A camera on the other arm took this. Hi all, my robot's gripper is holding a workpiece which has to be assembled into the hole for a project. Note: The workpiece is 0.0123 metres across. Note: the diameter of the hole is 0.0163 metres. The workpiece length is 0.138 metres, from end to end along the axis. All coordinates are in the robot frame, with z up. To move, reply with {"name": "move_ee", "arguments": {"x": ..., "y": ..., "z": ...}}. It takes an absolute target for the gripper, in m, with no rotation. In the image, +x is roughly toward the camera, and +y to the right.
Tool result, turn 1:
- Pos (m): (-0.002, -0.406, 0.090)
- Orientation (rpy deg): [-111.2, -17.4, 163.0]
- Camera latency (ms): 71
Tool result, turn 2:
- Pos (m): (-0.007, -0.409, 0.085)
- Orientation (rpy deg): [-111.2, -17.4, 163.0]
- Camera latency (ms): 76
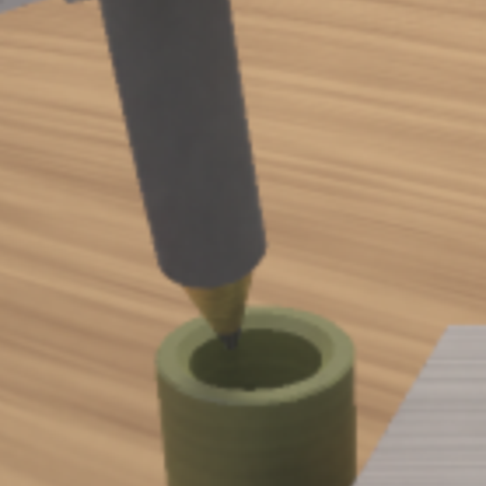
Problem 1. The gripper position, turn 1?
(-0.002, -0.406, 0.090)

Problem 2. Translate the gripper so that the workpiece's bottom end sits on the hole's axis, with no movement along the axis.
{"name": "move_ee", "arguments": {"x": -0.010, "y": -0.407, "z": 0.085}}
